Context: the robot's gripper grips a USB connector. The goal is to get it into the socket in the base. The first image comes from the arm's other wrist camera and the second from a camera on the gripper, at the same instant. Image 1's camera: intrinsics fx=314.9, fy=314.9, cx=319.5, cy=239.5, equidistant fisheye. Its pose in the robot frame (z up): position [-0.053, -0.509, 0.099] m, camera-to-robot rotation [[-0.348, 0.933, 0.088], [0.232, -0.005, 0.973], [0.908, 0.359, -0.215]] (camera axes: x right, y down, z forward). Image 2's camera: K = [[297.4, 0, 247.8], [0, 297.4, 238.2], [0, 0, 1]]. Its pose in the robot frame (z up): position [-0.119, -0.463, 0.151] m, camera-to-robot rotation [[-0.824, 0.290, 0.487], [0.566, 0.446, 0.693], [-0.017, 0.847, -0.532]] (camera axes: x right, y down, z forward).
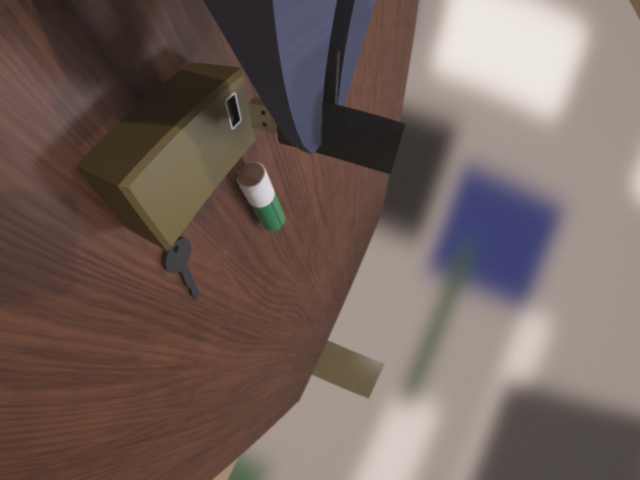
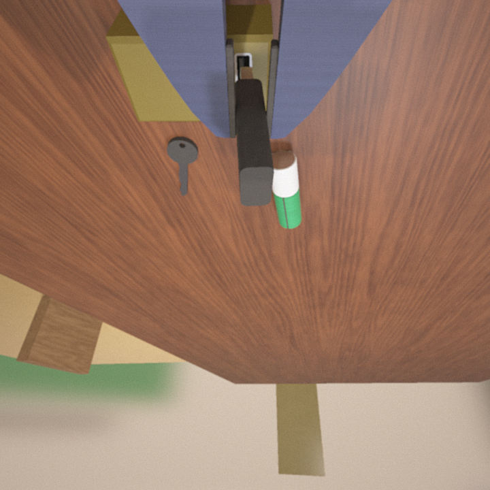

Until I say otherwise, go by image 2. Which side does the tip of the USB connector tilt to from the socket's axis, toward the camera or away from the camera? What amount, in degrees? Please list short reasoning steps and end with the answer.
If it were straight, the USB connector would be seen about 30° from end-on
It's seen about 32° from end-on
Its back end leans 32 - 30 = 2° away from the camera, so its tip points toward the camera
So: Toward, 2°
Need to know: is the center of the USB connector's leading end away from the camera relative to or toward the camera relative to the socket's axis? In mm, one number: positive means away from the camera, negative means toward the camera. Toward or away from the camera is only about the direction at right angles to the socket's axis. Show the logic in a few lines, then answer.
Image 2: tip at [246, 82], socket at [243, 71]
Image 1: tip at [253, 112], socket at [233, 111]
Let g be the gap along the axis, d the offset away from image 2's camera, and s the offset to the right in image 2
s ≈ 1.2 mm
In image 2 it looks 3.5 mm out along the axis: 0.48 g + 0.88 d - 0.01 s = 3.5
In image 1 it looks 7.1 mm out along the axis: 0.82 g + 0.36 d + 0.44 s = 7.1
Solving: g = 8.2 mm, d = -0.5 mm
So: -0.5
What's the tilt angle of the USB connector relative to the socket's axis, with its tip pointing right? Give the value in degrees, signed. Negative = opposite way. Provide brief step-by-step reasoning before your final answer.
Tip at [246, 82]
50 mm back along its center line: [255, 178]
If it were straight, that would be at [242, 175]
The difference has a component of 12.9 px right
At about 3.27 px/mm, that's 12.9 / 3.27 = 3.9 mm
Its back end leans asin(3.9 / 50) = 4° that way, so its tip points left
So: -4
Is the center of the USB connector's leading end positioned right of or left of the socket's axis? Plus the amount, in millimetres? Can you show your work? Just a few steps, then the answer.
Tip at [246, 82], socket at [243, 71]
Gap along the axis ≈ 8.2 mm
Pushed straight in, it lands at [246, 70]
Its miss has a component of 3.0 px right
Scale that way ≈ 2.45 px/mm
Offset = 3.0 / 2.45 = 1.2 mm
So: Right, 1.2 mm
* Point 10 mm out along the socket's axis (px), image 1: [255, 116]
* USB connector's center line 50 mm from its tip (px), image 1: [387, 146]
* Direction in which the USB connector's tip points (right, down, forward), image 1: [-0.94, -0.31, 0.15]
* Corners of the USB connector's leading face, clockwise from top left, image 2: [240, 66], [252, 66], [251, 95], [240, 96]
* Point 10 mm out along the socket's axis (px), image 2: [242, 85]
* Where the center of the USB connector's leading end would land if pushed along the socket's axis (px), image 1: [235, 108]
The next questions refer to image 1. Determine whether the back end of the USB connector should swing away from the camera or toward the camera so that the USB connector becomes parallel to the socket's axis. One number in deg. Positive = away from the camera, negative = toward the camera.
-5
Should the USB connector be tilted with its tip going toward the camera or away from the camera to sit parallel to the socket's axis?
Away
